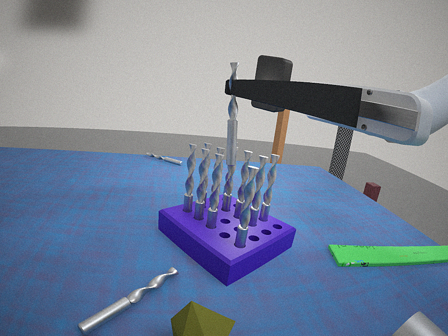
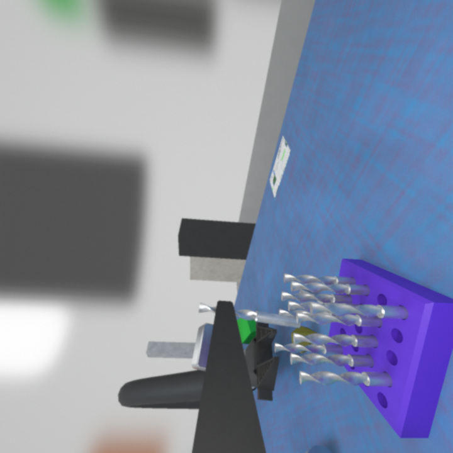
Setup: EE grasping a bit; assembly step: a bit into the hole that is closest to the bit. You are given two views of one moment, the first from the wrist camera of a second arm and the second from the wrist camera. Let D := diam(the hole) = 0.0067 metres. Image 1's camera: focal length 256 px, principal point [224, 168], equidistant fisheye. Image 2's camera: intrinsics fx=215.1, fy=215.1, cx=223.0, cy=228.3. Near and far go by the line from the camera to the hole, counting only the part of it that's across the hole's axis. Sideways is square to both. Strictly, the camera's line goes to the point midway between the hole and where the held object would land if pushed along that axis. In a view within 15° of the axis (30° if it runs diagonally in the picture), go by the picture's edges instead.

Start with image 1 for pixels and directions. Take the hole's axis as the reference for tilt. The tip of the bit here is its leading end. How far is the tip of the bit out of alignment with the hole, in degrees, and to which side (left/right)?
5.3 degrees, right
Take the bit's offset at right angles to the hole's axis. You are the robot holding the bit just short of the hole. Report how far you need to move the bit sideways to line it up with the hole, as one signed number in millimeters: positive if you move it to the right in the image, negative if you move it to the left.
+1.3 mm
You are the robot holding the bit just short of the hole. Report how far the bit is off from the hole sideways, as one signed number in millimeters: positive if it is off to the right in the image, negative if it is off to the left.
-1.3 mm
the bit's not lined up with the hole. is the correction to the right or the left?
to the right
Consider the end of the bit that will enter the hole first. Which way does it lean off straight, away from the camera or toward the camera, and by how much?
Toward the camera, 2.6°
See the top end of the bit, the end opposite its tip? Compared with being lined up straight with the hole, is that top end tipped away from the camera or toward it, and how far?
Away from the camera, 2.6 degrees.
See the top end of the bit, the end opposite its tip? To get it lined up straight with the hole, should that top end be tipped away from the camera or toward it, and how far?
Toward the camera, 2.6 degrees.
